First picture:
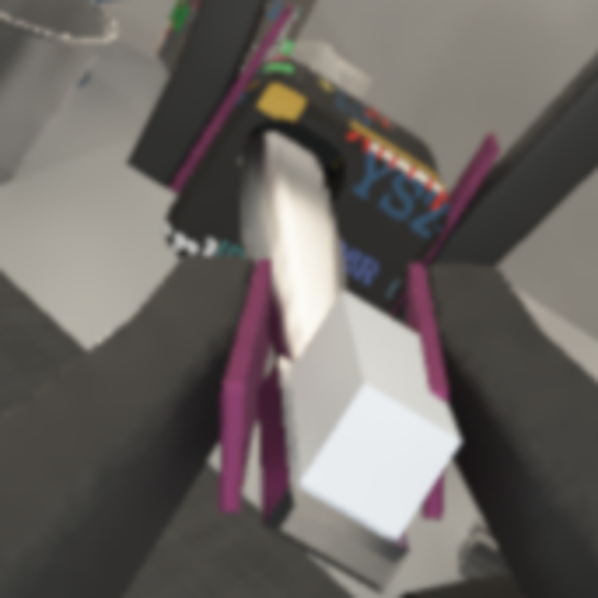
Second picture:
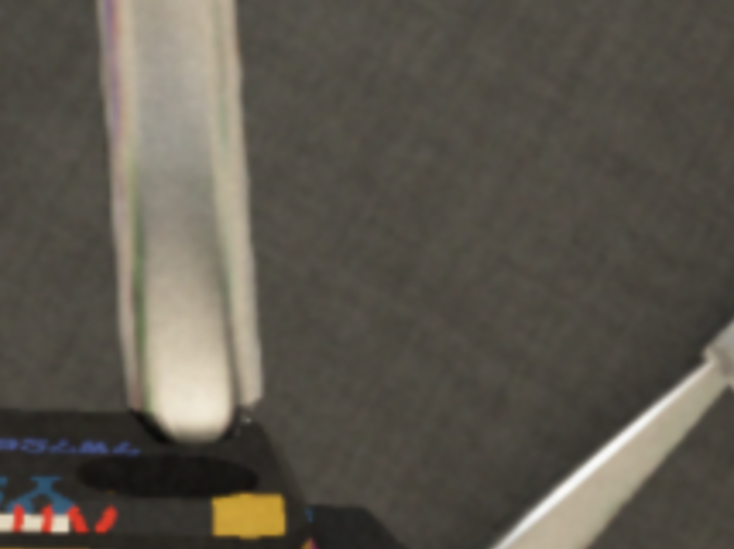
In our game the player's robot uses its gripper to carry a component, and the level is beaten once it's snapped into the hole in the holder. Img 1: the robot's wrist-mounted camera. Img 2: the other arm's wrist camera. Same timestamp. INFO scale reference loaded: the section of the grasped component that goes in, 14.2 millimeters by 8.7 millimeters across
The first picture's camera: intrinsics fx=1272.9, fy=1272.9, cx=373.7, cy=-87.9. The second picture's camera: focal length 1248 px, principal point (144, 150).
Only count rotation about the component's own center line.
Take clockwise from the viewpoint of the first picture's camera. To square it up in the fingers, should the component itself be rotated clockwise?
No

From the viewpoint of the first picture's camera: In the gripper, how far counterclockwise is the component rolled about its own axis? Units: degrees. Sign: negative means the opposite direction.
-31

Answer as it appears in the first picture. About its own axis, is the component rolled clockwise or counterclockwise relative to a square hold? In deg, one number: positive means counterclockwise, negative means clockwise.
-31
